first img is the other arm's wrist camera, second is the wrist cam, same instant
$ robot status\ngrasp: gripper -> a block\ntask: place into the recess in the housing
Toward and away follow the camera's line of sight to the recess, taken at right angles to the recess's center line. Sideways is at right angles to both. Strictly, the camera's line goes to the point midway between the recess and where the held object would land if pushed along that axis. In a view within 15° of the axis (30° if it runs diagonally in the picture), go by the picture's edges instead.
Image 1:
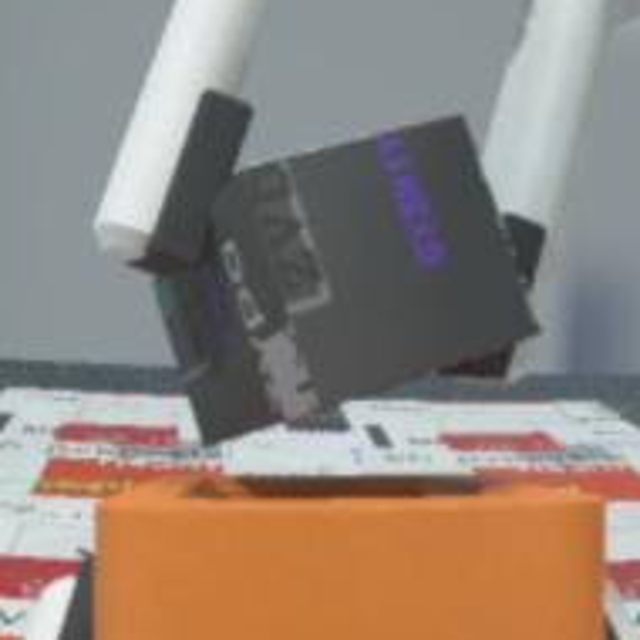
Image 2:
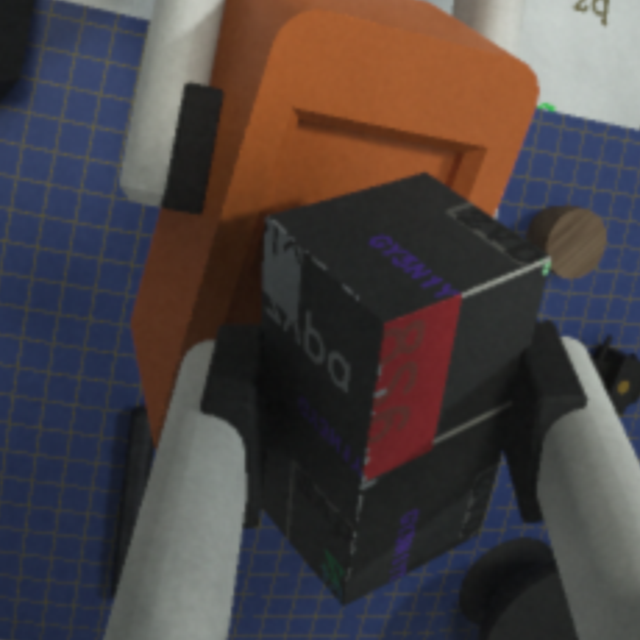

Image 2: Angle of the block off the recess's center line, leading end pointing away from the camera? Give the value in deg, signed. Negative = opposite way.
-12
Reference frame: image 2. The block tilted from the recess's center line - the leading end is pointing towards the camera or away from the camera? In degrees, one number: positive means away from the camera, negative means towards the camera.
-12
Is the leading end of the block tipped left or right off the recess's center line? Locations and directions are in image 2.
Left
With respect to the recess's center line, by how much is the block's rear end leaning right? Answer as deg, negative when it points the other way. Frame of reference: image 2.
14
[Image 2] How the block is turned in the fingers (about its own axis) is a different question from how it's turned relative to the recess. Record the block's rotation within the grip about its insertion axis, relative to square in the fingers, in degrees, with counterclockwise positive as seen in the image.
-5°
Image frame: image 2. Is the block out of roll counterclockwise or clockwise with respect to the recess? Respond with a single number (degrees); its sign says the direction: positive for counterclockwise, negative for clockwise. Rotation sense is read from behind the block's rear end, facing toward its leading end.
16
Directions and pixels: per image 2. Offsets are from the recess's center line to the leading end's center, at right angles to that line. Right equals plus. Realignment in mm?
3 mm
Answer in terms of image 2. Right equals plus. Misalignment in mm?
-3 mm
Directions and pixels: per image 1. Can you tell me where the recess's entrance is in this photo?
(329, 484)
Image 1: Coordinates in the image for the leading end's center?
(348, 401)
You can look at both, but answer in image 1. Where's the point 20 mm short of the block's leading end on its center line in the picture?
(290, 227)
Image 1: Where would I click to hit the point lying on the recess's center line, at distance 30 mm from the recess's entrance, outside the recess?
(328, 205)
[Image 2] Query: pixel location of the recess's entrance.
(332, 303)
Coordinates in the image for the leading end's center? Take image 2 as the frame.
(334, 347)
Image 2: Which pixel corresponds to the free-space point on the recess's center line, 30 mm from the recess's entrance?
(411, 441)
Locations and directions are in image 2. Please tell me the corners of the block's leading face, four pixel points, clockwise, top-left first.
(265, 215), (425, 171), (384, 441), (253, 497)
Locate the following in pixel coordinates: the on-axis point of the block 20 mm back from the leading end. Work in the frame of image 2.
(430, 440)
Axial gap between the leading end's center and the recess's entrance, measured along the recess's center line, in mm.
9 mm
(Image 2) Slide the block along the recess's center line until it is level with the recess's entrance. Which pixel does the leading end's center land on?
(315, 312)
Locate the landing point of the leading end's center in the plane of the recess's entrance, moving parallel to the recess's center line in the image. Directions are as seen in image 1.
(348, 484)
